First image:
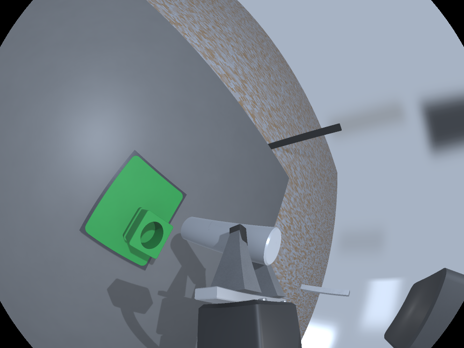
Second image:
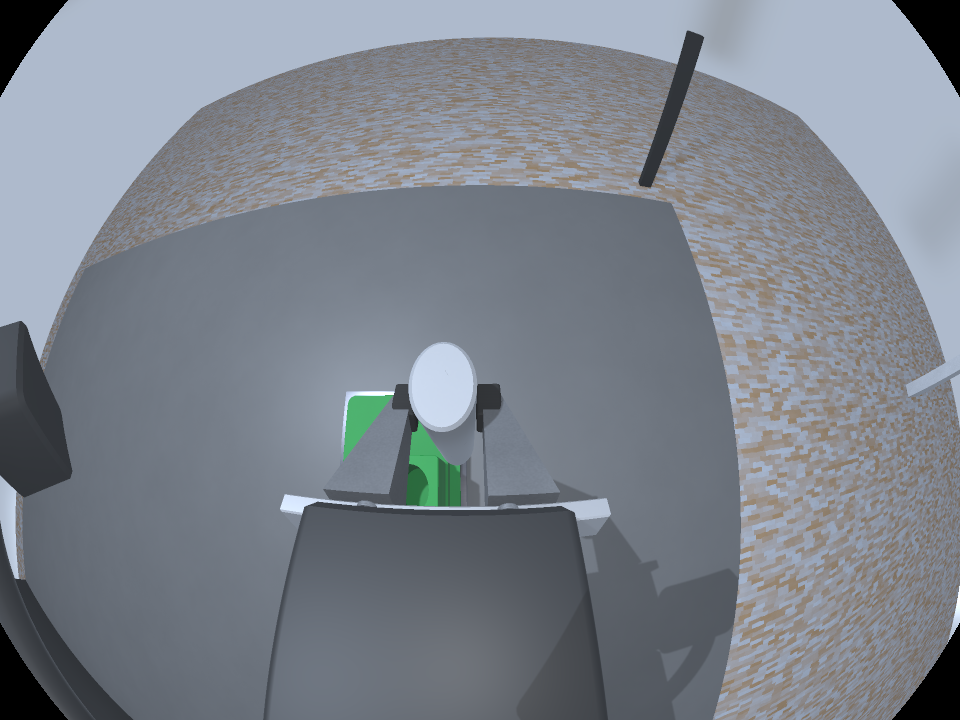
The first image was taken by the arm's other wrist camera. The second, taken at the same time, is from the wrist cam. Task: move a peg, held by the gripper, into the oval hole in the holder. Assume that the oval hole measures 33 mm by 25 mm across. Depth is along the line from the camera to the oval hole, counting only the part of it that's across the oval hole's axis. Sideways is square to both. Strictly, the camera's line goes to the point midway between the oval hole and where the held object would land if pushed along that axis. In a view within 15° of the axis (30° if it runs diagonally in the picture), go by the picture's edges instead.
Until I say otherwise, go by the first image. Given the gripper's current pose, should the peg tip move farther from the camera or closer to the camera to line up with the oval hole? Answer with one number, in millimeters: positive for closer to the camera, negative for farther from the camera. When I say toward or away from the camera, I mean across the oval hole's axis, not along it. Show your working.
The first image: tip at [188, 228], oval hole at [152, 235]
The second image: tip at [456, 442], oval hole at [409, 489]
Let g be the gap along the axis, d the offset away from the first image's camera, and s the offset downward in the first image
s ≈ -23.7 mm
In the first image it looks 32.1 mm out along the axis: 0.33 g + 0.93 d + 0.18 s = 32.1
In the second image it looks -25.7 mm out along the axis: 0.24 g - 0.94 d - 0.23 s = -25.7
Solving: g = 9.8 mm, d = 35.6 mm
So: 35.6

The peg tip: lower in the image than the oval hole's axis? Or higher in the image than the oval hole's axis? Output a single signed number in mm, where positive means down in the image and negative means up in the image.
-23.7

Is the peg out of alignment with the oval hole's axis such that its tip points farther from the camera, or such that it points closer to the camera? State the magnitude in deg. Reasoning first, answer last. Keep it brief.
If it were straight, the peg would be seen about 30° from end-on
It's seen about 33° from end-on
Its rear end leans 33 - 30 = 3° farther from the camera, so its tip points closer to the camera
So: 3° closer

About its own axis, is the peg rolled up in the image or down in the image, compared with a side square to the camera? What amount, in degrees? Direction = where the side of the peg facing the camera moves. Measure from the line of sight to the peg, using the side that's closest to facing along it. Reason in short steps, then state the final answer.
Across its tip, its midline runs from [183, 237] to [194, 218]
Square to the camera, that would run from [186, 238] to [191, 217]
So it's rolled about 15° up in the image
So: 15° up

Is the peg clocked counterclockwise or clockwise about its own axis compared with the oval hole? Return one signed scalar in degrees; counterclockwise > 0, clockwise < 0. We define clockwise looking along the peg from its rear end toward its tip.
0

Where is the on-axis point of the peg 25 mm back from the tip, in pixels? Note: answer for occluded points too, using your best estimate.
[201, 231]

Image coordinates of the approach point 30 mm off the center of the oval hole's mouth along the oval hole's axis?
[160, 240]

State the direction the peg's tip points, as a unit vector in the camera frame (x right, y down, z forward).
[-0.73, 0.11, 0.68]

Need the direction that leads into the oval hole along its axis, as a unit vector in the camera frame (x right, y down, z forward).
[-0.69, 0.15, 0.71]

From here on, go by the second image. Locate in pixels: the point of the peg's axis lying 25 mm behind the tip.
[454, 434]

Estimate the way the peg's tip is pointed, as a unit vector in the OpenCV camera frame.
[-0.03, 0.39, 0.92]

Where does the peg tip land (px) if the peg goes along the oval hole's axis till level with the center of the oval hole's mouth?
[458, 444]

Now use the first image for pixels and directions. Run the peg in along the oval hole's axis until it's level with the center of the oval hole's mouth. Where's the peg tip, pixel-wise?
[184, 227]

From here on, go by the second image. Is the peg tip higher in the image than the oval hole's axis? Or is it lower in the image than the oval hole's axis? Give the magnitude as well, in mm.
29.8 mm higher
